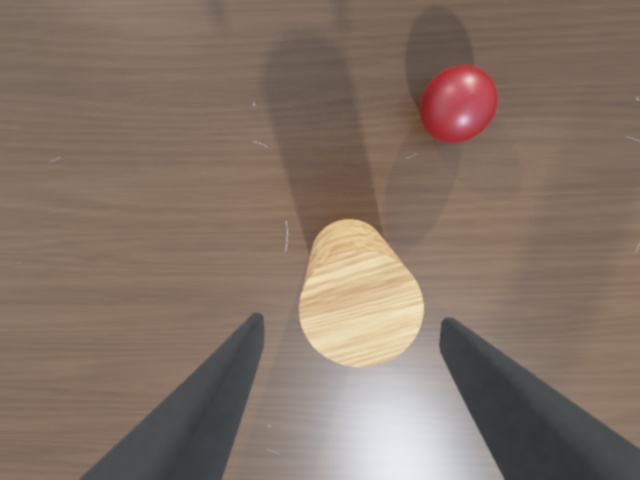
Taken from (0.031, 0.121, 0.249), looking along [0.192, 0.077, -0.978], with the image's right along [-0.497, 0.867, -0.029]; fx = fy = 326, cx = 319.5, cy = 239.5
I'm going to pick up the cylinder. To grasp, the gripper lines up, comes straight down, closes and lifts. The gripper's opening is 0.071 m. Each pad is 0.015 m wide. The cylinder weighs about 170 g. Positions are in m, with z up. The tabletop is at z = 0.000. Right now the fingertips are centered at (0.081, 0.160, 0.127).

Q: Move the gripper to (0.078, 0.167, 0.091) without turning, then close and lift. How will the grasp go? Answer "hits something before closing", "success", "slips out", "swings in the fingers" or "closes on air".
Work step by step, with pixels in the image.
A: Open fingertips: (291, 298) and (430, 301)
Their height above the table: 0.091 m
Way in: clear.
The fingers overlap it by 0.011 m from their tips.
Width at the pads: 0.058 m
Once gripped, the pads press on it head-on.
Weight: about 170 g
Center of mass: (353, 277), 0.001 m horizontally from the middle of where it's gripped
The pads can hold that.
Answer: success
